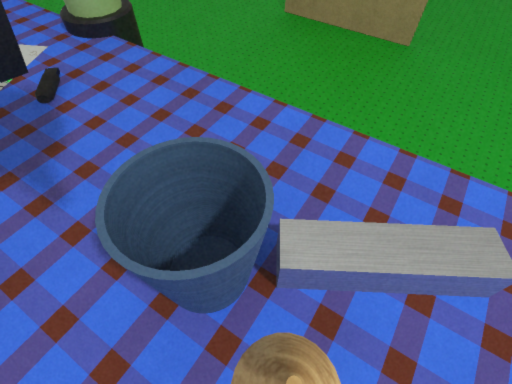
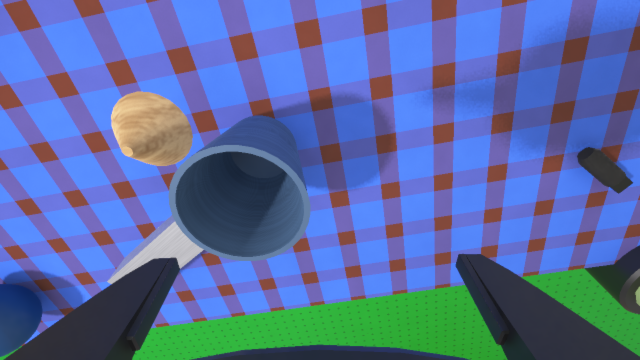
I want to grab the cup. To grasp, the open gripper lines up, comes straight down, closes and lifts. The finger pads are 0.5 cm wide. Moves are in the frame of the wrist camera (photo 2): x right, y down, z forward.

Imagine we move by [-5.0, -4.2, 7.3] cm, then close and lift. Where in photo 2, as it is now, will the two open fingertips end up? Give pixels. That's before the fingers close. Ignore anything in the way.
[145, 146] and [302, 145]

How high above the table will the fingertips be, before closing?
6.7 cm

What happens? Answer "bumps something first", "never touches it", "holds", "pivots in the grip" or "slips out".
slips out

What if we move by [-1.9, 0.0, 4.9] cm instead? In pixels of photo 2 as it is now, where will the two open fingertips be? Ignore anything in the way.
[185, 234] and [368, 232]

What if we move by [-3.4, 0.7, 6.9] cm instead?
[173, 240] and [334, 238]

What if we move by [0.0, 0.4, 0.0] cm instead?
[178, 275] and [456, 271]

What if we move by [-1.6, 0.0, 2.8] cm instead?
[168, 243] and [382, 241]

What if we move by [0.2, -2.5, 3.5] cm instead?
[222, 180] and [424, 178]

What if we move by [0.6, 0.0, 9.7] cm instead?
[260, 220] and [397, 219]

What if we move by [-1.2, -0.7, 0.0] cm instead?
[138, 239] and [416, 236]
